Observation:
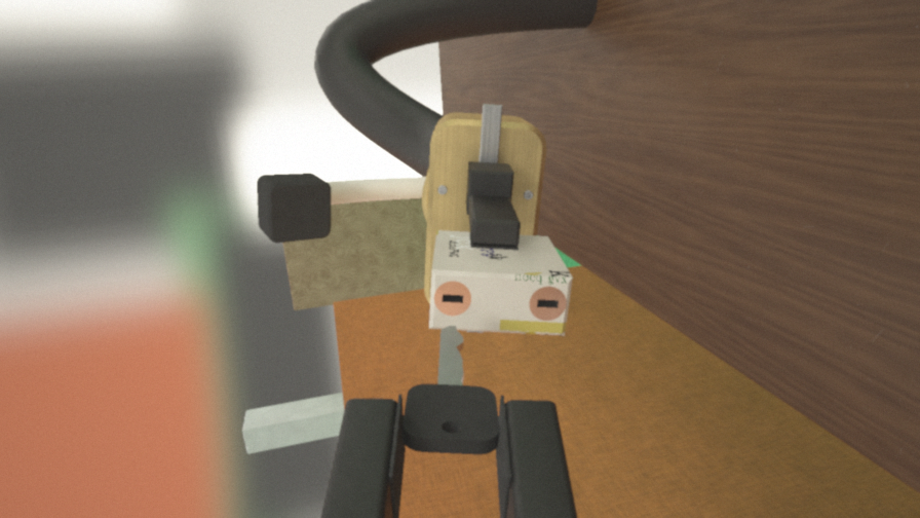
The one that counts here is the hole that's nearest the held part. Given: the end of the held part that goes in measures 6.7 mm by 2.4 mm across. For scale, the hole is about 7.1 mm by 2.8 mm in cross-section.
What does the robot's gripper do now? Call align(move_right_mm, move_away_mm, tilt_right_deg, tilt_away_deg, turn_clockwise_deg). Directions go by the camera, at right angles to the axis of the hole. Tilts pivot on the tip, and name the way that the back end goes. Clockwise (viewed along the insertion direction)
align(0.0, -0.1, 0, 0, 0)
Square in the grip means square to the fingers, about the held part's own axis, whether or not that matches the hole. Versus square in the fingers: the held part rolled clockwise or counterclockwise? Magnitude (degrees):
3° clockwise
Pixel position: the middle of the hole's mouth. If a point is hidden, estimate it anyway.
(452, 298)
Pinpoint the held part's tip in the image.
(452, 329)
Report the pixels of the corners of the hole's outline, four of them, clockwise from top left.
(442, 294), (463, 295), (463, 303), (442, 301)
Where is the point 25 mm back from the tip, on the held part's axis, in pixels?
(451, 373)
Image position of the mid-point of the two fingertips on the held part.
(450, 423)
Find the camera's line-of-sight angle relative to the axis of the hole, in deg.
23
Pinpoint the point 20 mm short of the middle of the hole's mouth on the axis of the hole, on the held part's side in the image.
(452, 324)
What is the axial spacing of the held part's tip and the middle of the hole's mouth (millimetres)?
23.4
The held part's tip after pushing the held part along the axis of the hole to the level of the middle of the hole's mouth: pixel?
(452, 299)
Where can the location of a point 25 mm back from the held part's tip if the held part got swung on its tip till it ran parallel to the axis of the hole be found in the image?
(451, 373)
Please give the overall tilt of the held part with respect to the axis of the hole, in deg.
0
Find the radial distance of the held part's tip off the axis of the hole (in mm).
0.1
